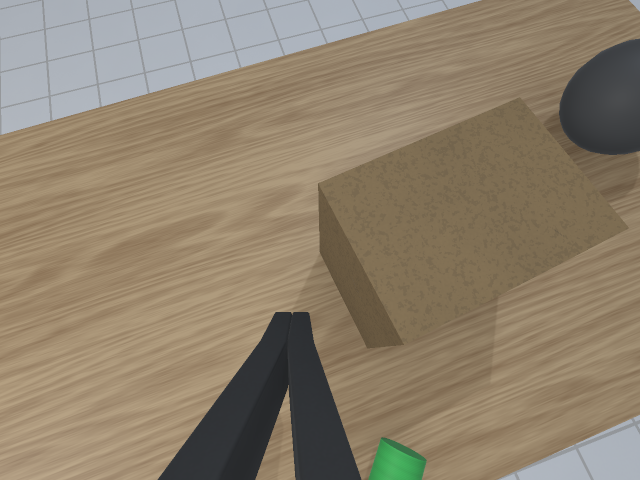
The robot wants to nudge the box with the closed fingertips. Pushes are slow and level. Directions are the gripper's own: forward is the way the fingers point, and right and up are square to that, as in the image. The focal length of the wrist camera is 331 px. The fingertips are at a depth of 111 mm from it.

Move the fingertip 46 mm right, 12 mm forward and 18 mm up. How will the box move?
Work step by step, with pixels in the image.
The push goes from (292, 334) to (422, 273).
In the image, it goes mostly right.
The center of mass is at (430, 243). Projected to the push's height, it's at (441, 233).
The push's line passes below the center of mass.
Pushing right, below the center of mass, turns it counterclockwise.
Answer: It slides, and turns counterclockwise by about 10° (seen from above).
